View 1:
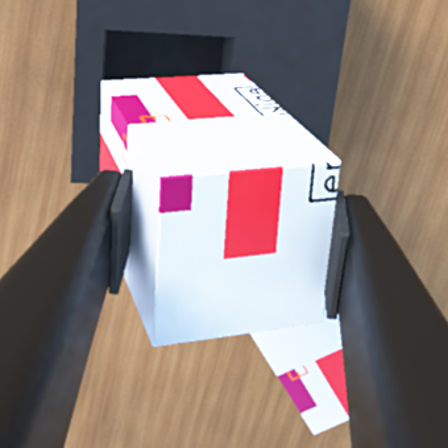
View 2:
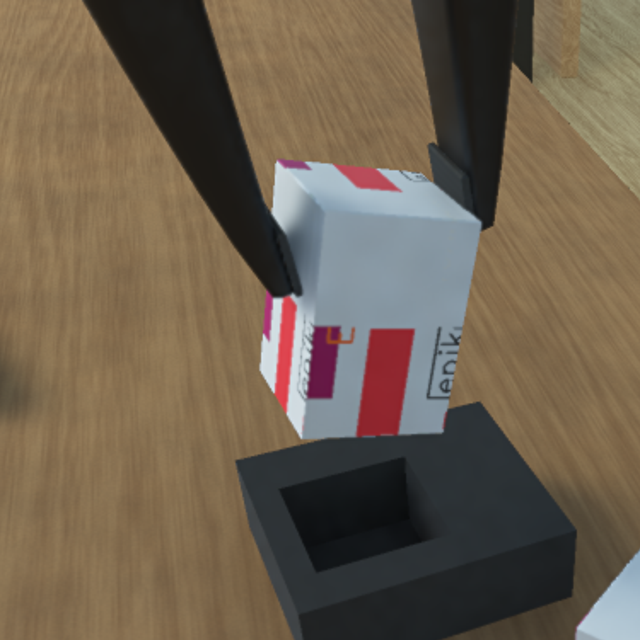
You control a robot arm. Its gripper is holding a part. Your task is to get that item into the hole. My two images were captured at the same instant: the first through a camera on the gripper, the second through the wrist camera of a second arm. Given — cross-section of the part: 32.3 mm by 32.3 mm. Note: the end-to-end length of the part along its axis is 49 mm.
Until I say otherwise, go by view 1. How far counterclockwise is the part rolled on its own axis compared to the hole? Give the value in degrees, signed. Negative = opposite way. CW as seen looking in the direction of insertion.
1
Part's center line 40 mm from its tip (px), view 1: [230, 230]

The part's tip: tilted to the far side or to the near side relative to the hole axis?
Far side

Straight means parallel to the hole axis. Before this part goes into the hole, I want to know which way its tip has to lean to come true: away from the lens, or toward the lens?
Toward the lens
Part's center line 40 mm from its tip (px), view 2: [372, 230]

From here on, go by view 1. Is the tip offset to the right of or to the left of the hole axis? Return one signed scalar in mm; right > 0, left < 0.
0.4
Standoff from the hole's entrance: 31.7 mm
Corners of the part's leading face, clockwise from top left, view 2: [260, 371], [391, 370], [442, 433], [301, 440]
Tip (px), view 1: [170, 144]
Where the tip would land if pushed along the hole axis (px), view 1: [166, 89]

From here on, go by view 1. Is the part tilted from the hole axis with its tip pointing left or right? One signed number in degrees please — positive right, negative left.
-14

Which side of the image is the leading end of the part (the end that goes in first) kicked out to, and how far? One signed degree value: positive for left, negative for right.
14°
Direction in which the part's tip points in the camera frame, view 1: [-0.27, -0.29, 0.92]
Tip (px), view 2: [350, 402]
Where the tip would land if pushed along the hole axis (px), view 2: [362, 507]
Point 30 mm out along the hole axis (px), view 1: [168, 145]
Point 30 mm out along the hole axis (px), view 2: [351, 411]
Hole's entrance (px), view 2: [363, 510]

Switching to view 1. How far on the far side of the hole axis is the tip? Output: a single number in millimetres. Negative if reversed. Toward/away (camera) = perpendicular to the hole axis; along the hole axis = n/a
-1.1
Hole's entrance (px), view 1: [165, 93]

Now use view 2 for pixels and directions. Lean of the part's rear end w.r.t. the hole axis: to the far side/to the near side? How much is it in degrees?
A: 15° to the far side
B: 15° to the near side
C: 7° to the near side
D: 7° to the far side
D
